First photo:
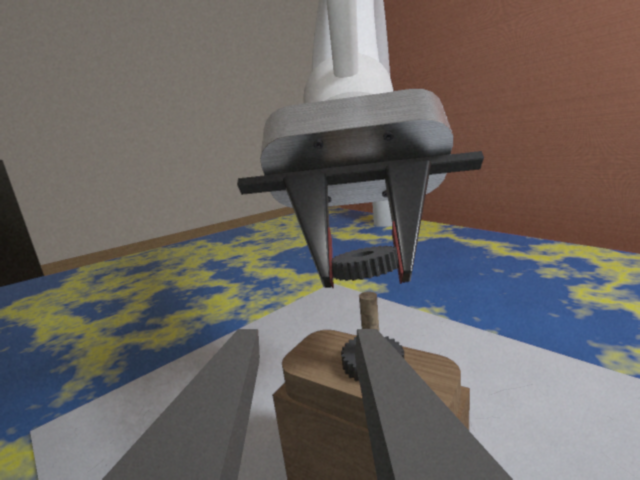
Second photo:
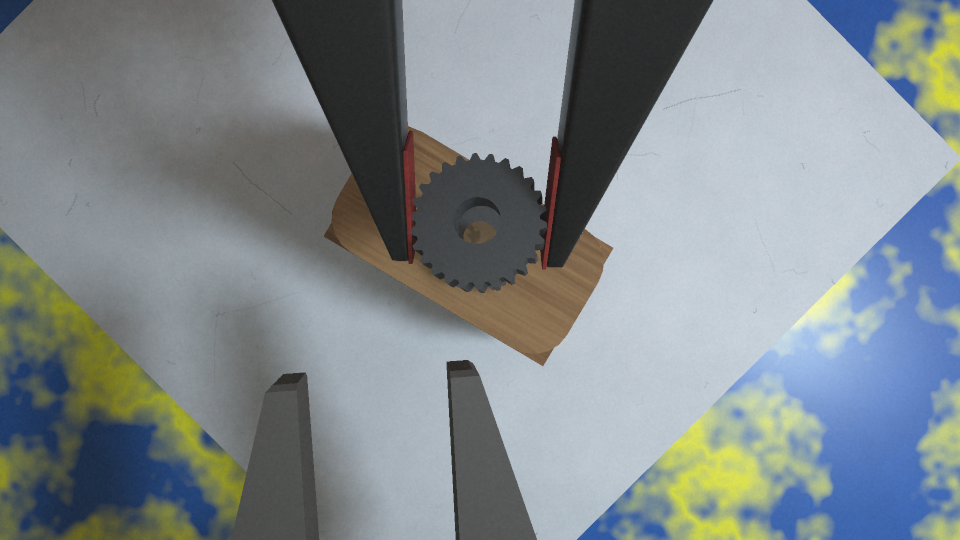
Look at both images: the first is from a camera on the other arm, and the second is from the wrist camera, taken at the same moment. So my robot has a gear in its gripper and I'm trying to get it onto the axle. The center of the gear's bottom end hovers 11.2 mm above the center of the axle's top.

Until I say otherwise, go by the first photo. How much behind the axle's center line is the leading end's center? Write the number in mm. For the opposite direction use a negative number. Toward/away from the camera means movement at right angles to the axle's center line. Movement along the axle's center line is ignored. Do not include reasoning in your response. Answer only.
+1.8

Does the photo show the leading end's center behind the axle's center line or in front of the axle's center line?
Behind

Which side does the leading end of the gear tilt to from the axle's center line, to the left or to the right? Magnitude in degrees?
Right, 7°

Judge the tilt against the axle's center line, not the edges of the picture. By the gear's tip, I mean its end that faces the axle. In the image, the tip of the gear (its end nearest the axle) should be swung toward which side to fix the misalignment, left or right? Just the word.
left

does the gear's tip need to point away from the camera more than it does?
yes

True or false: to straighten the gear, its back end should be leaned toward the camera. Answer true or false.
true
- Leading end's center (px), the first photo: [365, 270]
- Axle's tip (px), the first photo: [367, 295]
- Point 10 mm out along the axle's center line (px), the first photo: [366, 274]
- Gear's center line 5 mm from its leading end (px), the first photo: [363, 259]
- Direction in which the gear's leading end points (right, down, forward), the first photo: [0.22, 0.97, 0.14]
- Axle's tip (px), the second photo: [480, 237]
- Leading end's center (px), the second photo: [480, 227]
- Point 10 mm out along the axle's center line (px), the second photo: [480, 236]
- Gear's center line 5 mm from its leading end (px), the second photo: [478, 222]
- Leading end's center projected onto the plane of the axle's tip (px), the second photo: [480, 230]
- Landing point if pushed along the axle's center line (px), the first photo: [367, 293]
